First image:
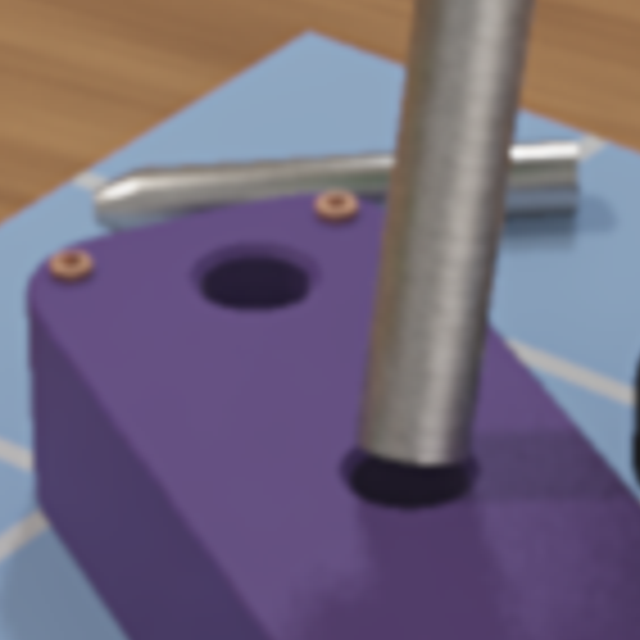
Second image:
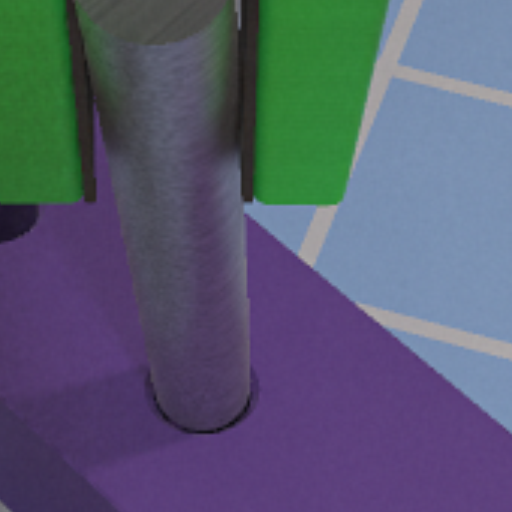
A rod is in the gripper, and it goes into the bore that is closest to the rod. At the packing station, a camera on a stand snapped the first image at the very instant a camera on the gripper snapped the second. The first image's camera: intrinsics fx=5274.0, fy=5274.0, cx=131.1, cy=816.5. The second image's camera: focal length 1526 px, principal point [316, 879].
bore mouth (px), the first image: [409, 470]
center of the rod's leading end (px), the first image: [412, 446]
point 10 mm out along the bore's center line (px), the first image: [410, 372]
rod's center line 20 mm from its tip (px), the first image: [443, 220]
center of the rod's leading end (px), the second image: [202, 382]
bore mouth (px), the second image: [202, 388]
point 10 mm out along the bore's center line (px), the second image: [199, 319]
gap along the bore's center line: 2 mm
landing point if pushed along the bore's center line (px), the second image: [202, 395]
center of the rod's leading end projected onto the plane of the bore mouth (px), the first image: [412, 465]

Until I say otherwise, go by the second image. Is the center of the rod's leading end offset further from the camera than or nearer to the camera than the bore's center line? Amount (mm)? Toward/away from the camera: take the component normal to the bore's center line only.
1 mm nearer

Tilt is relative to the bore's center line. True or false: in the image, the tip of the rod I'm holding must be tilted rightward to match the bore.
False

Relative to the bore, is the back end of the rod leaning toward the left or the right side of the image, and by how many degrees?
Toward the left side, 2 degrees

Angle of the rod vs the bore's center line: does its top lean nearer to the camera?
yes

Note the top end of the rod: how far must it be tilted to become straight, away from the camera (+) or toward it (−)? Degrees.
20°

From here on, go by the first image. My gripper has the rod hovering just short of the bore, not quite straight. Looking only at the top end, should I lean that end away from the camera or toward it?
Toward the camera.
